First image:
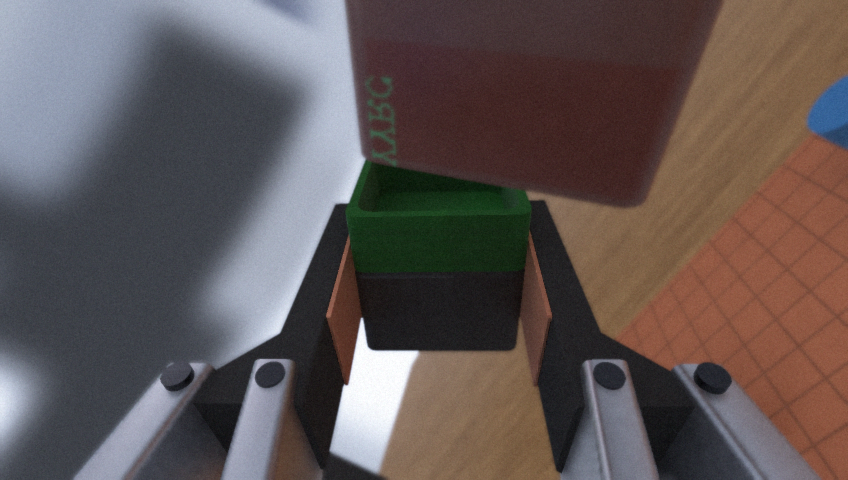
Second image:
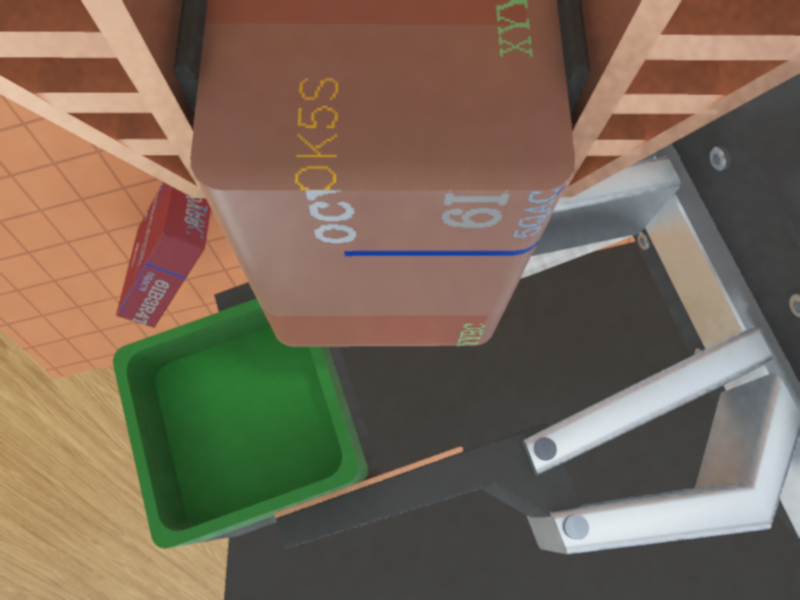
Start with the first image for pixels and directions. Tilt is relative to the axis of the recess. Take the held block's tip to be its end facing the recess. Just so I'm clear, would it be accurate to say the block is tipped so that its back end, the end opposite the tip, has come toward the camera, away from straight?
Yes
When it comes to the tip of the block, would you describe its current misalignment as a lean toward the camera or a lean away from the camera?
Away
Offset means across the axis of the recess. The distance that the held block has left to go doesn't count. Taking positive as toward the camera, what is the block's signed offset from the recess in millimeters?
+36.6 mm
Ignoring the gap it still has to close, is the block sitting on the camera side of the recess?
Yes
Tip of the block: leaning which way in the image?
Left
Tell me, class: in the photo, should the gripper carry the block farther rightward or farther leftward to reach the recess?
It should carry it farther leftward.
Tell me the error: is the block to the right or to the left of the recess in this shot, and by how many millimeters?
To the right, 13.6 millimeters
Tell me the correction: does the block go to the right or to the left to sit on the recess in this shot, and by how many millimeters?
To the left, 13.6 millimeters
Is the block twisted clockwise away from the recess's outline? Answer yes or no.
Yes
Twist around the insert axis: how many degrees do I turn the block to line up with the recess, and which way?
18.4°, counterclockwise
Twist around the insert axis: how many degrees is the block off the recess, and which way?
18.4°, clockwise
